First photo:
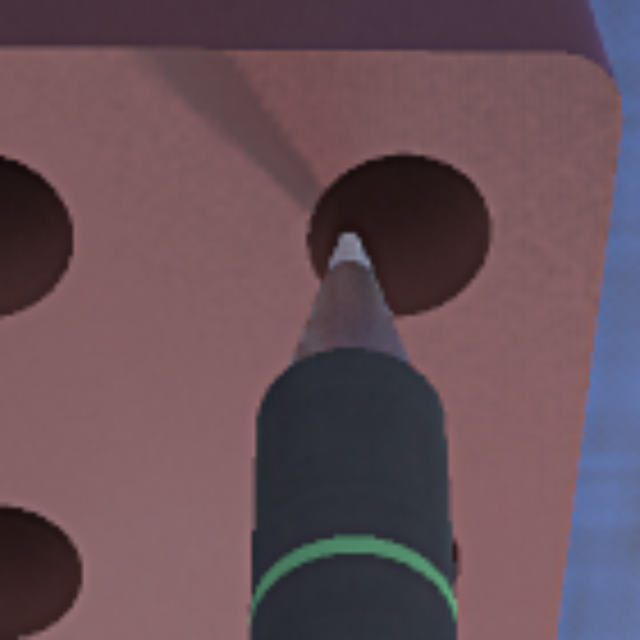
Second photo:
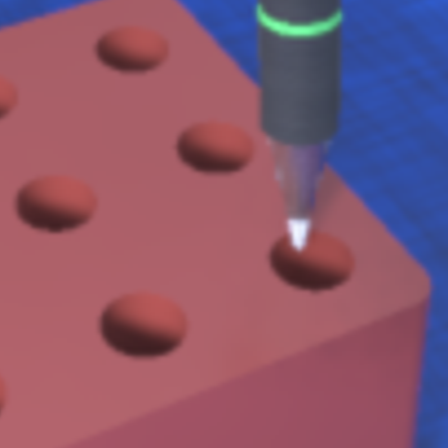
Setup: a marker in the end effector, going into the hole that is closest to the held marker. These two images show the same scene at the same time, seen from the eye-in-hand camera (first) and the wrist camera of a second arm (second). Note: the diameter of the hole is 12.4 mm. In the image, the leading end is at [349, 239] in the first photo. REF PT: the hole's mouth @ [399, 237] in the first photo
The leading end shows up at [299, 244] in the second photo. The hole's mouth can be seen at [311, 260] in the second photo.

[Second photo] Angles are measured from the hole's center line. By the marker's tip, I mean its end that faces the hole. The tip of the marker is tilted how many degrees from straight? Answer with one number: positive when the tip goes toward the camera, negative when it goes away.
+4.1°

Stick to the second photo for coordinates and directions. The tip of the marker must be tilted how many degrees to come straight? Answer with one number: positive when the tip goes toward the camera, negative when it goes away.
-4.1°

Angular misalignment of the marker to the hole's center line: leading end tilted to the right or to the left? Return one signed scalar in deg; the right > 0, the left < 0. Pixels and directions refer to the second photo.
3.0

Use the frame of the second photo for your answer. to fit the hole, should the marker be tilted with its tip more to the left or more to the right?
left

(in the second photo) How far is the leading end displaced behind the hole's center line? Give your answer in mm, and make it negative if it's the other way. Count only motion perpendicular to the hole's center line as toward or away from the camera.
2.7

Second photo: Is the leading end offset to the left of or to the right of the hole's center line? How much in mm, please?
Left, 2.0 mm

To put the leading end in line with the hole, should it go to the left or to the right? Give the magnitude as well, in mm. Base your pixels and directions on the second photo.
Right, 2.0 mm
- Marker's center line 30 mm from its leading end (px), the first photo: [352, 512]
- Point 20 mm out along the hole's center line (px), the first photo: [434, 410]
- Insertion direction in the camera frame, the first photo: [-0.12, -0.70, 0.70]
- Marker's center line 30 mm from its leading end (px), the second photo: [299, 72]
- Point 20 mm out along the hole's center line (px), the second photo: [319, 153]
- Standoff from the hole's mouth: 0.2 mm
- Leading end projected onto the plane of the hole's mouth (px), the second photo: [298, 245]
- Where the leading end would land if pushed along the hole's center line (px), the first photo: [348, 238]

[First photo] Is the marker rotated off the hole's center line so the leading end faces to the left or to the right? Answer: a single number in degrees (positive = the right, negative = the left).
5.0

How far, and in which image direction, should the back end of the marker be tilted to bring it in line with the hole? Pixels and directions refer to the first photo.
5.0° to the right

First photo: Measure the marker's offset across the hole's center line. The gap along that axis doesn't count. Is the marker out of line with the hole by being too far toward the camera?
Yes

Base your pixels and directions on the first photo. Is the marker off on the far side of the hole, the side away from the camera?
No
